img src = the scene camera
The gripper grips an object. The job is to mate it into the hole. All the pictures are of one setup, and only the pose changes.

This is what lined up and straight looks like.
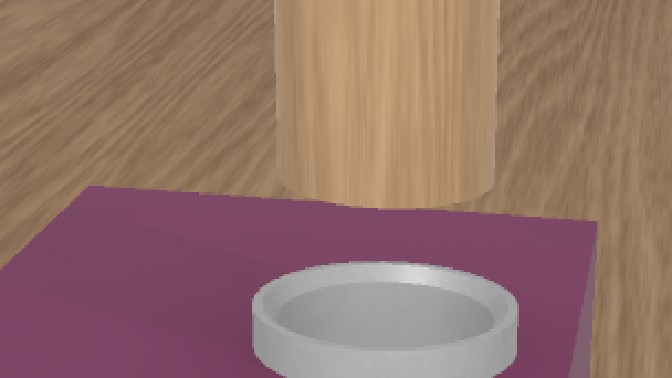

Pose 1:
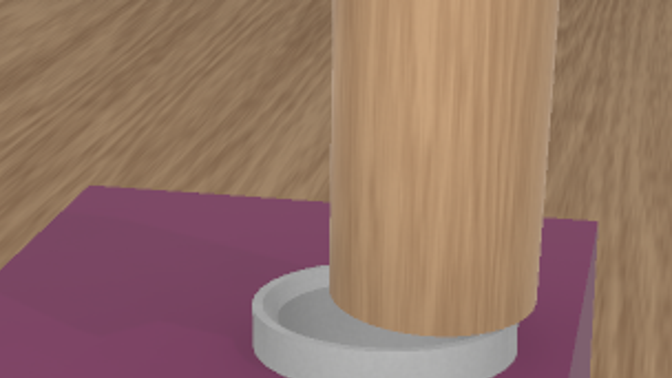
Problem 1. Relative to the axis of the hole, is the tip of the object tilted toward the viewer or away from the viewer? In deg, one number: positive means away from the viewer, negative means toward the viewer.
5
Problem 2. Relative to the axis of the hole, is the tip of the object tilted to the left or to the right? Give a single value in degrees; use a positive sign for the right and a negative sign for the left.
-2
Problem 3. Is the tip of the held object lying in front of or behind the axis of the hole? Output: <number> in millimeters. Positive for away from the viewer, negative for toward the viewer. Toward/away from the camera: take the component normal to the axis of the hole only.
1.5
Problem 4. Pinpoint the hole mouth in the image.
x=386, y=303
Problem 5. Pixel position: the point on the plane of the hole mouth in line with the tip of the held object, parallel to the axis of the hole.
x=433, y=301
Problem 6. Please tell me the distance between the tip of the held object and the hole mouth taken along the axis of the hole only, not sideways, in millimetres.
1.4 mm

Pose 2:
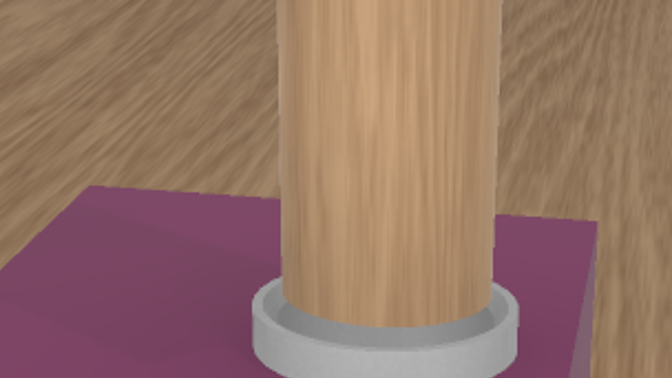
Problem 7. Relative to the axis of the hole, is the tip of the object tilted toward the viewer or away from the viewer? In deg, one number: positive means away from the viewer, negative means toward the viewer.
0
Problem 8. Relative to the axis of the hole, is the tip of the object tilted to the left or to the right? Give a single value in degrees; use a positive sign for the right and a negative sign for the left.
0
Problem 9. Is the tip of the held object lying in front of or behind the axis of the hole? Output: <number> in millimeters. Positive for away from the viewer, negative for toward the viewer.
0.1
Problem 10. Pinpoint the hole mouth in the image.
x=386, y=303
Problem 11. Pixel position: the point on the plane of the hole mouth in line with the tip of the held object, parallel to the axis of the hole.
x=387, y=303
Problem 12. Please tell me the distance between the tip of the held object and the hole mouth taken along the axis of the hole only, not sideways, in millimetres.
1.8 mm

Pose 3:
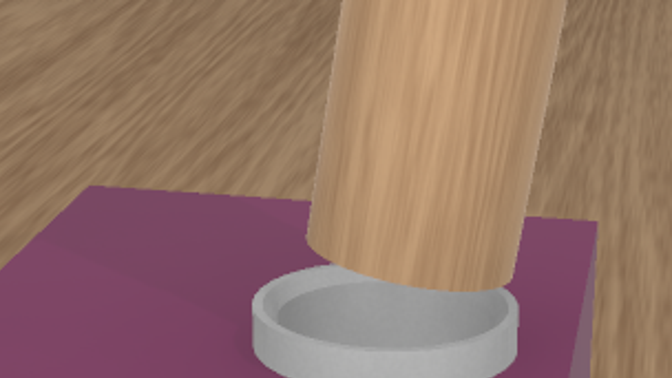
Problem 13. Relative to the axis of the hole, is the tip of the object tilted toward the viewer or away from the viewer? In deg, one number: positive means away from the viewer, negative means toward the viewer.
-2
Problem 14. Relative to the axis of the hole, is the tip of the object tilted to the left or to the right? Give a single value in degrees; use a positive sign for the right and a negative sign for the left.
-9
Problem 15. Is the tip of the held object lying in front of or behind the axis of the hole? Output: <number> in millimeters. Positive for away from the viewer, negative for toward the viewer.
2.8
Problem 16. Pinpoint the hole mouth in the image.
x=386, y=303
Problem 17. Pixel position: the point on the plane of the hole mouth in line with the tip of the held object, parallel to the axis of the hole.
x=410, y=297
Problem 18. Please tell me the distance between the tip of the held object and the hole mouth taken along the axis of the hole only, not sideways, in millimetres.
6.2 mm

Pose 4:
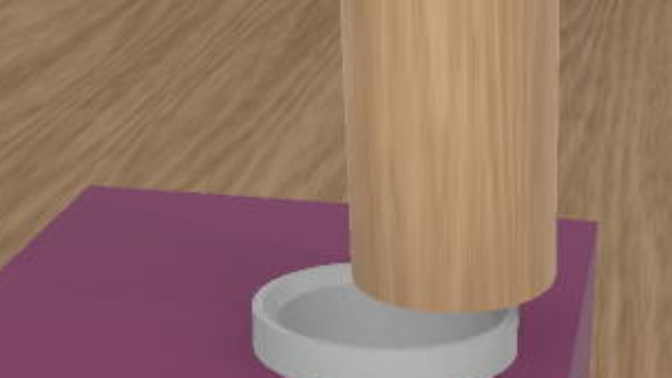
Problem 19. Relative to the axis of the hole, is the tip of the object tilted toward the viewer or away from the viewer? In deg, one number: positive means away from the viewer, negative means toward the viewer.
3
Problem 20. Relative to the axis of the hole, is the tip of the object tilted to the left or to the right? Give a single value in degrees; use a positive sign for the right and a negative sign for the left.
2
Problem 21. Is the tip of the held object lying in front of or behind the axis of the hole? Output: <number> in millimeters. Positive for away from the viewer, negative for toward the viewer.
7.5
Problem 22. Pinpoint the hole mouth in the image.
x=386, y=303
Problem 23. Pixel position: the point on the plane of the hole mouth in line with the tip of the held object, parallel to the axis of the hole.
x=453, y=287
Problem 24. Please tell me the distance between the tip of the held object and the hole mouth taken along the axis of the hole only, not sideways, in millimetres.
2.2 mm

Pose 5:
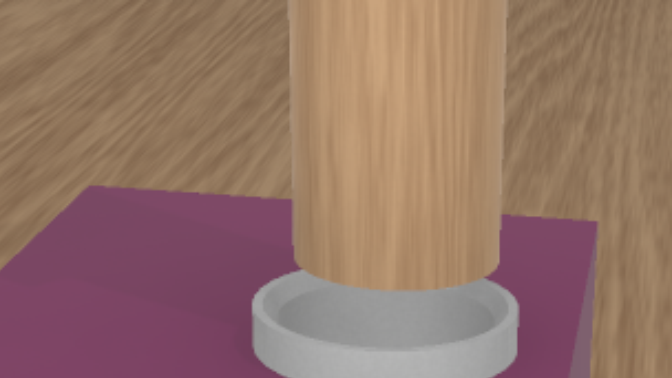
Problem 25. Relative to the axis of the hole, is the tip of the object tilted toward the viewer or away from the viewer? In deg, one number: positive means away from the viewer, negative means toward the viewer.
0
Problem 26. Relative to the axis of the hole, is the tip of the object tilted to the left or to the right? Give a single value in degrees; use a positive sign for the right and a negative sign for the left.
0
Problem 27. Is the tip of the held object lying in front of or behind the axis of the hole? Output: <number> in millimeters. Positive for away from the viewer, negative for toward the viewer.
7.6
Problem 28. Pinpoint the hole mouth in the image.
x=386, y=303
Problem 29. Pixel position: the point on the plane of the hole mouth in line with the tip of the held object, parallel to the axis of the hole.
x=397, y=286
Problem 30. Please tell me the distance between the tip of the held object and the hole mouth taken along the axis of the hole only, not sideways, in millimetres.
4.4 mm
